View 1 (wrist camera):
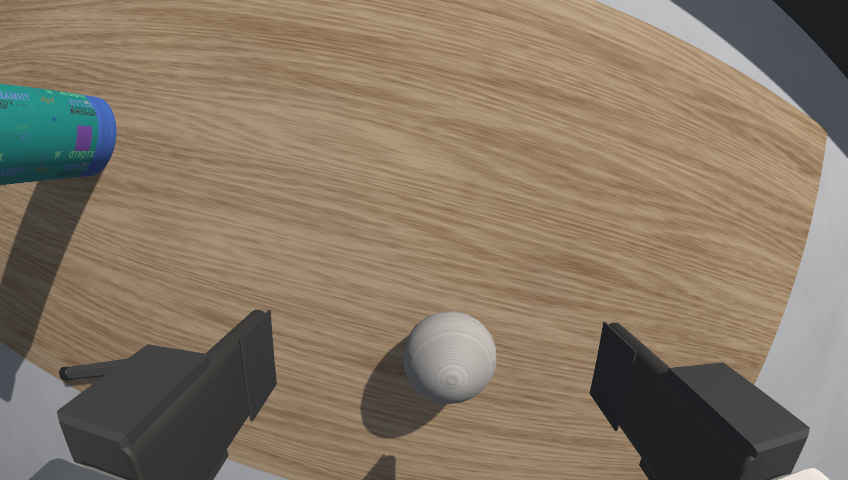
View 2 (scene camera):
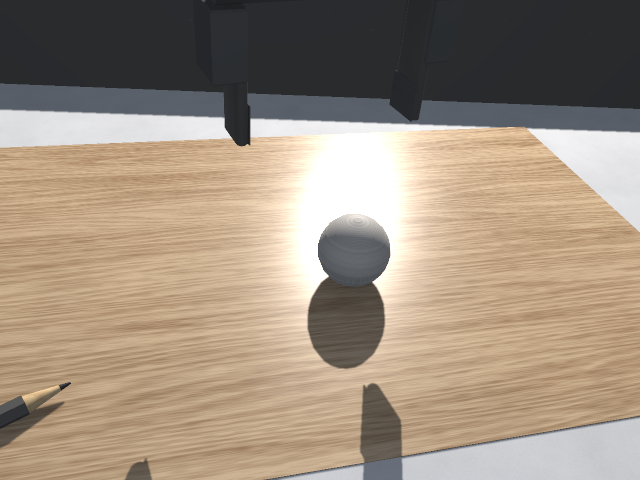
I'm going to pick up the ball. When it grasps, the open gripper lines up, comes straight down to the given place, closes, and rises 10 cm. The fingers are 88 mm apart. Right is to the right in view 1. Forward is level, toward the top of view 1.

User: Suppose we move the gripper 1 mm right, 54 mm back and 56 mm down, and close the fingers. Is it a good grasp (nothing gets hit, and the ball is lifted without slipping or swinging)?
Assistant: No.

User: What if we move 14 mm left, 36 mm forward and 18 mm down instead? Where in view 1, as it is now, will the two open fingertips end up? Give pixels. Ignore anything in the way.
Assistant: (241, 209) and (540, 221)

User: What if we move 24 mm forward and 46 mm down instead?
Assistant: (312, 233) and (556, 243)

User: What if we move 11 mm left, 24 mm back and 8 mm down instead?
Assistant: (259, 406) and (543, 419)

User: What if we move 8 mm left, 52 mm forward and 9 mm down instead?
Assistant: (244, 151) and (572, 163)

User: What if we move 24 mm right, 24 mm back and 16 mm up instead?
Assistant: (357, 462) and (676, 448)

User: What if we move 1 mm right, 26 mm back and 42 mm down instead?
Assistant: (320, 365) and (550, 372)

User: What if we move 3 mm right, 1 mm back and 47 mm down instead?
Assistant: (323, 299) and (558, 308)
